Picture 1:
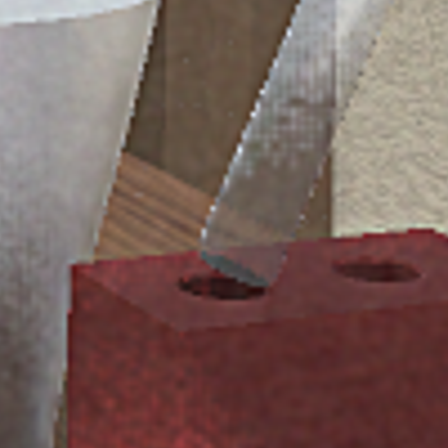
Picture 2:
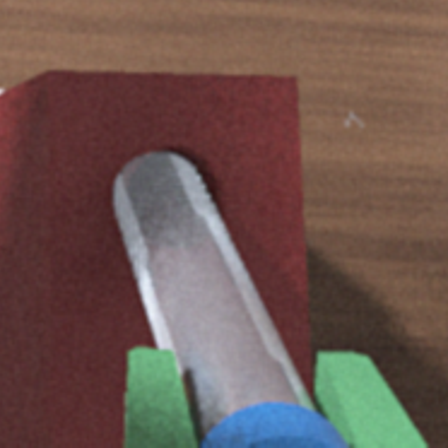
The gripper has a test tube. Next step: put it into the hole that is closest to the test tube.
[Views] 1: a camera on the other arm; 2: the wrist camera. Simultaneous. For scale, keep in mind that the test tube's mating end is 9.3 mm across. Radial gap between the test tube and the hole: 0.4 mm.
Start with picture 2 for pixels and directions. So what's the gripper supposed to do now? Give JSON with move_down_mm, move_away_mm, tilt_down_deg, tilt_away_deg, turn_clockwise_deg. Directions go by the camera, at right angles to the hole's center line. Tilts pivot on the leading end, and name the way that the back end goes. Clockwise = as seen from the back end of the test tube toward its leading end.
{"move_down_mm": 0.7, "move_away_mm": 2.6, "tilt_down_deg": -18, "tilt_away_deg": 12, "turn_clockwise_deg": 0}
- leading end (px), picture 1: [233, 269]
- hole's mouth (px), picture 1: [224, 285]
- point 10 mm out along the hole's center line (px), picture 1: [225, 197]
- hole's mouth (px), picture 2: [175, 199]
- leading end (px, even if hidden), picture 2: [157, 194]
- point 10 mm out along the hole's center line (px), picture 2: [205, 194]
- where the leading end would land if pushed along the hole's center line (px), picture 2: [150, 195]
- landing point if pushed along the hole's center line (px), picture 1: [233, 292]
